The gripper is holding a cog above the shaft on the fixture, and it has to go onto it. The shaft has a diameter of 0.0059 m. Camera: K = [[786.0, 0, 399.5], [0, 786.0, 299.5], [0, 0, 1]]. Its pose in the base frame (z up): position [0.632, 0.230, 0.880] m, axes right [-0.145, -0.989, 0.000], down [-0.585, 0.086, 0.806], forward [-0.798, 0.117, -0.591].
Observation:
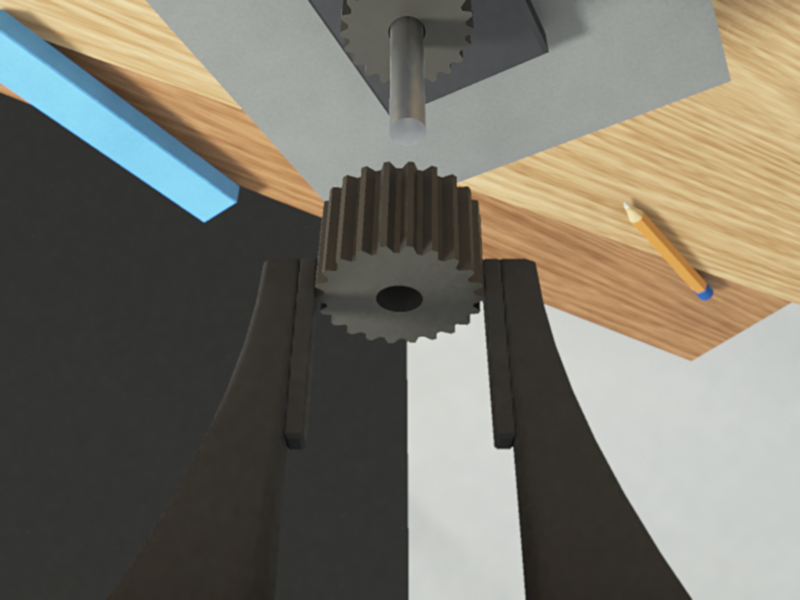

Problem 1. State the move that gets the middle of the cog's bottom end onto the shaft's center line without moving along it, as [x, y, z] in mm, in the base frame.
[3.5, -1.5, 0.0]
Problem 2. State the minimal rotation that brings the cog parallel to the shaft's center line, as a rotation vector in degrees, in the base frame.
[1, 1, 0]
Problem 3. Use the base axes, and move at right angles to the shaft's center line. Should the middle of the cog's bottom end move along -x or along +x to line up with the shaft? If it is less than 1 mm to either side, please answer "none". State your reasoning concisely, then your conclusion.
Move right ≈ 1.1 mm, along [-0.14, -0.99, 0.00]
Move farther from the camera ≈ -3.7 mm, along [-0.99, 0.14, 0.00]
x: 1.1 × -0.14 + -3.7 × -0.99 = 3.5 mm
Answer: +x
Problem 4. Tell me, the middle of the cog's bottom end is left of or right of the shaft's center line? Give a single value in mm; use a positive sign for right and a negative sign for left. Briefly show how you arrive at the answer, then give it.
Leading end at (401, 217), shaft at (407, 132)
Gap along the axis ≈ 14.9 mm
Pushed straight on, it lands at (401, 149)
Its miss has a component of 6.5 px left
Scale that way ≈ 6.18 px/mm
Offset = 6.5 / 6.18 = 1.1 mm
Answer: -1.1
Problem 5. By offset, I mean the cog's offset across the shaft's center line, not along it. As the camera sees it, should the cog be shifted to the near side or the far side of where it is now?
the near side
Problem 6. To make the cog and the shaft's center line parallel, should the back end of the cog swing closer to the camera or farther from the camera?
Closer
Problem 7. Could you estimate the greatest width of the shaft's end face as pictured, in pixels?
37 px
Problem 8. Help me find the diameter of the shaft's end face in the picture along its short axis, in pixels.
28 px
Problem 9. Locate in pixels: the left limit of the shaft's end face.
(389, 132)
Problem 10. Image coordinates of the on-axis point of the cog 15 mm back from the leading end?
(399, 298)
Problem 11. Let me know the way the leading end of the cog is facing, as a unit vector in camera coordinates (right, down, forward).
[0.02, -0.82, 0.57]
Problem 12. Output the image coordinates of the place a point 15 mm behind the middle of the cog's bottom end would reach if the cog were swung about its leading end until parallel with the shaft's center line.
(401, 296)
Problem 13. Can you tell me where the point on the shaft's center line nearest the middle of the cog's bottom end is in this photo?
(408, 200)
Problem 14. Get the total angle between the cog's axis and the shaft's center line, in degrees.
2 deg
